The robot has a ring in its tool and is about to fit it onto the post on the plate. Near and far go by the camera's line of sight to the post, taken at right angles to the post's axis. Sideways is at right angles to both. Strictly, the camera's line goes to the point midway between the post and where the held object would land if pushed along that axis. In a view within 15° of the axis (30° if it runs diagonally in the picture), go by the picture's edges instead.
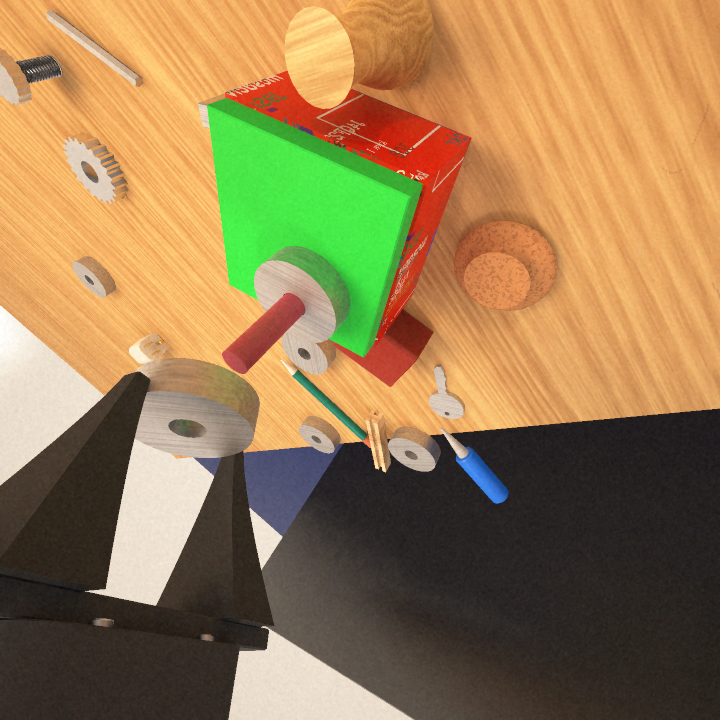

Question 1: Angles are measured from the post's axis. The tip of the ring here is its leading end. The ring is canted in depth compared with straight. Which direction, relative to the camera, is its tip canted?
Away from the camera
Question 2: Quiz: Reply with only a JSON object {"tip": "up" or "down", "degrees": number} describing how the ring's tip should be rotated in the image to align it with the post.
{"tip": "down", "degrees": 23.3}
